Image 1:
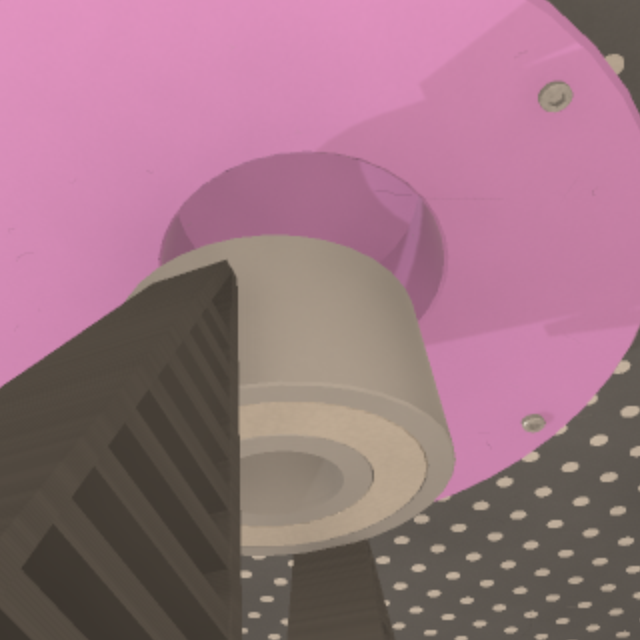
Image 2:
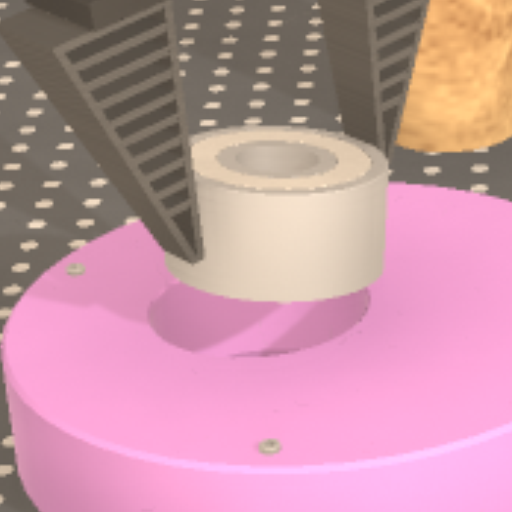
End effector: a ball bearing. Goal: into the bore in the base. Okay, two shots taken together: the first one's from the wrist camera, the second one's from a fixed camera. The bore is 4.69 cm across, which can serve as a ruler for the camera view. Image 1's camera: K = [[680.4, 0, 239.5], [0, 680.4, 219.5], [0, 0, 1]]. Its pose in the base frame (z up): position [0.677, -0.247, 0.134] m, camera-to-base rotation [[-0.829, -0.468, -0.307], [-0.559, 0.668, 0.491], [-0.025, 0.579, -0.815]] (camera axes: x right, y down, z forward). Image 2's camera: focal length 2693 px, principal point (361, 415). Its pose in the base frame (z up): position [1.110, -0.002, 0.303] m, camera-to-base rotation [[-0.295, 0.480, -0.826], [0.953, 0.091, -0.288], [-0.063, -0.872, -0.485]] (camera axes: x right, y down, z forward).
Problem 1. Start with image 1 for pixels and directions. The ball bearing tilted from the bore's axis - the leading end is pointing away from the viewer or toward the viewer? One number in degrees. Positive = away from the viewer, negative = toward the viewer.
-7
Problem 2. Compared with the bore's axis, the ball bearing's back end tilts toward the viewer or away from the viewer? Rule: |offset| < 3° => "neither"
Away
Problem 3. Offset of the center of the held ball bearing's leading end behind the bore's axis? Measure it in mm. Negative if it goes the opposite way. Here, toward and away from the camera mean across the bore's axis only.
2.5
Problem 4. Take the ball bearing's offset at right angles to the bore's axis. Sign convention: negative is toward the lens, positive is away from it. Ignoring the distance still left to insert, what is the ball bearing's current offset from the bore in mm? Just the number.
2.5
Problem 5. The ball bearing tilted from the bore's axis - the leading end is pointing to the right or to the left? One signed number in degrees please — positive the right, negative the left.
-3
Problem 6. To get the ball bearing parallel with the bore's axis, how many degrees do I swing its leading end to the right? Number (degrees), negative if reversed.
3
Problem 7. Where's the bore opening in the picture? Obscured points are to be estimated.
(301, 276)
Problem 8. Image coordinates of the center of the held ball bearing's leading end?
(265, 342)
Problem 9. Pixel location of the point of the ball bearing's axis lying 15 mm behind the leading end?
(272, 429)
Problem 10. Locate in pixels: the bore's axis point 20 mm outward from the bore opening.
(308, 367)
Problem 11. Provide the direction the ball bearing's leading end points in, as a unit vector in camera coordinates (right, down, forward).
[-0.04, -0.68, 0.74]
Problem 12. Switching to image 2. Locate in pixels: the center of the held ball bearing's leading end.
(274, 262)
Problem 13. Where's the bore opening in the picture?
(258, 305)
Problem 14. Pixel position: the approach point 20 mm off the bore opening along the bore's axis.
(251, 221)
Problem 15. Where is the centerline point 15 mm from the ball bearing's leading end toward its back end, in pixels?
(276, 195)
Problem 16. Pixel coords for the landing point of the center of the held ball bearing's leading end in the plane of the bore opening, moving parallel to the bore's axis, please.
(279, 314)
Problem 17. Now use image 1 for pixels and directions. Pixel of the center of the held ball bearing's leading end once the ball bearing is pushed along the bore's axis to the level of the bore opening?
(265, 289)
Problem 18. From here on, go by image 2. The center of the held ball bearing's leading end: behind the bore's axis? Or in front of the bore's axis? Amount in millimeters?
5.3 mm in front
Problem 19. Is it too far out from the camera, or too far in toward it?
Too far in toward the camera, 5.3 mm.
